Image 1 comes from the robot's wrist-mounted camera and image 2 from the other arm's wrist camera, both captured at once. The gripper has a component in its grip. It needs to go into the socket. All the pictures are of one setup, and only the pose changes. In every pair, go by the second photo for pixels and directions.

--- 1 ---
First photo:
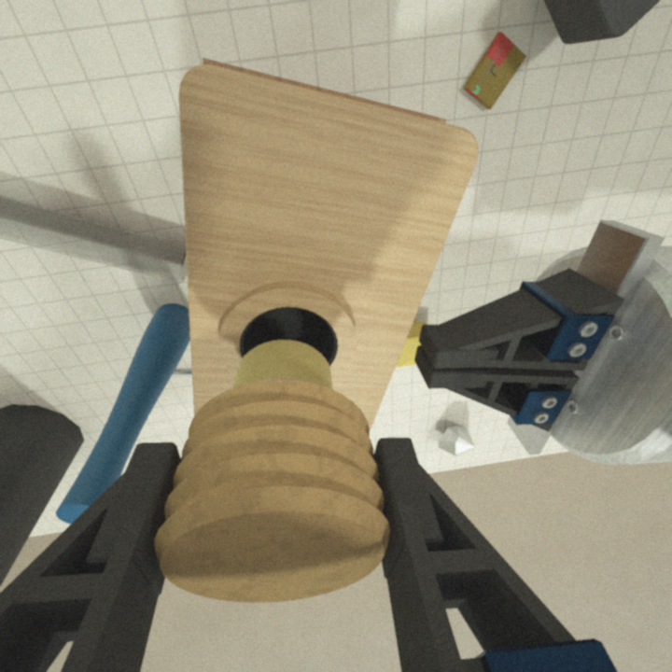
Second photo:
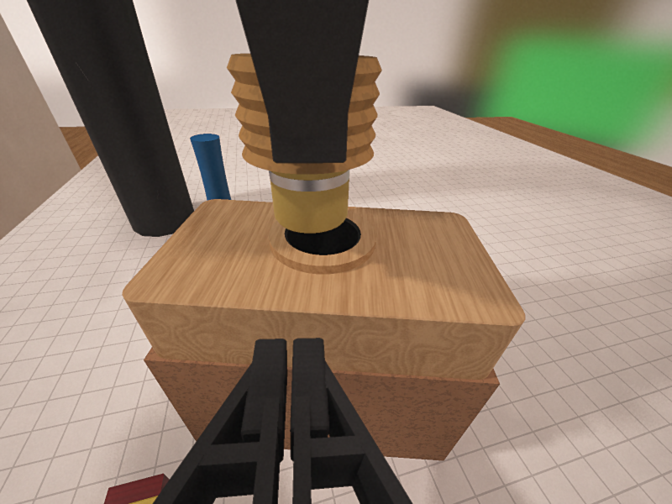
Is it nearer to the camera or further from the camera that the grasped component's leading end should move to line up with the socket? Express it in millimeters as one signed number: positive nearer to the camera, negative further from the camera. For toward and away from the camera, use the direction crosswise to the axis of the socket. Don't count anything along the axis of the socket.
1.4
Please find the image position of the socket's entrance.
(323,231)

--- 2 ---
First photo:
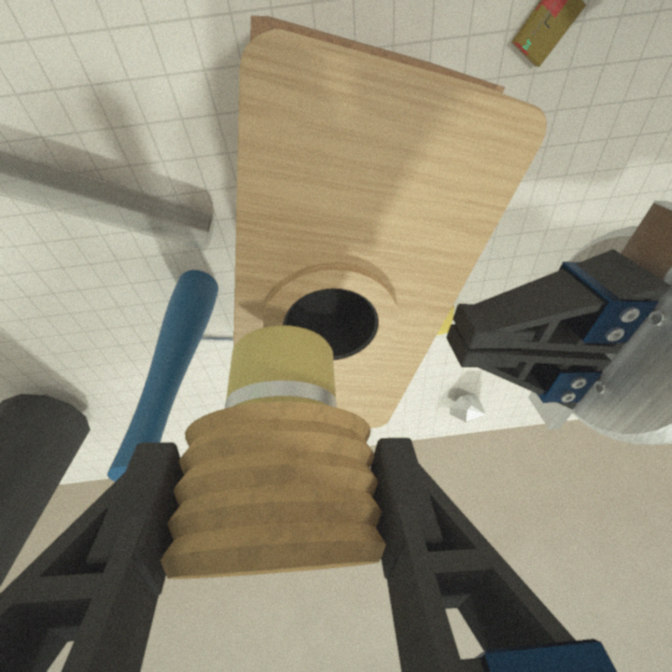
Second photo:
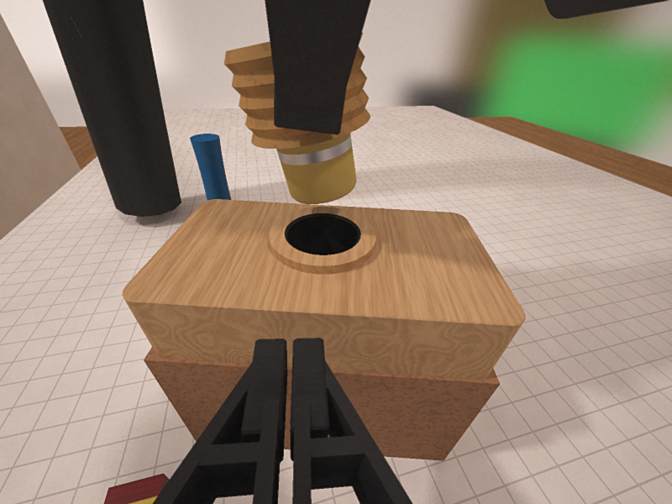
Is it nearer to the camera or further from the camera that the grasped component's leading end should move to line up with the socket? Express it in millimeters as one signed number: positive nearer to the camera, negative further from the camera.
14.6
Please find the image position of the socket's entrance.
(323,231)

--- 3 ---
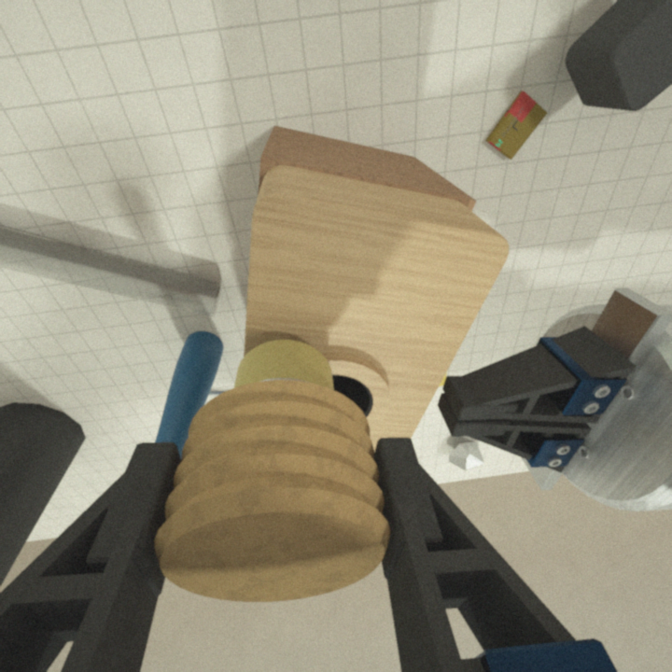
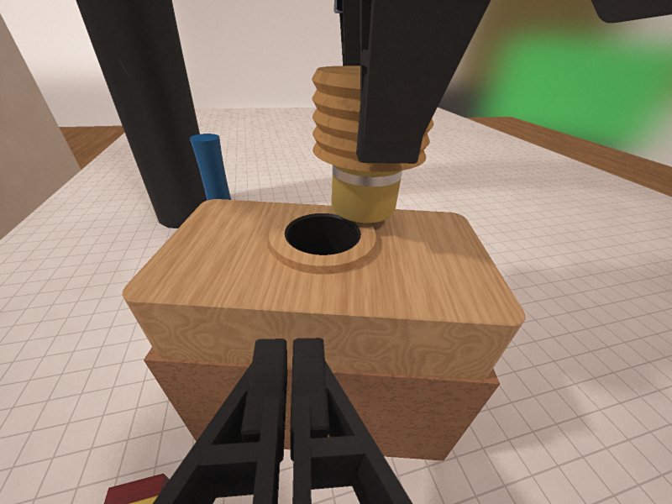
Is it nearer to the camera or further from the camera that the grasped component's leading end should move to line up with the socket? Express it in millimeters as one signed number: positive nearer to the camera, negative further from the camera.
17.1
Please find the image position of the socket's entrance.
(323,231)
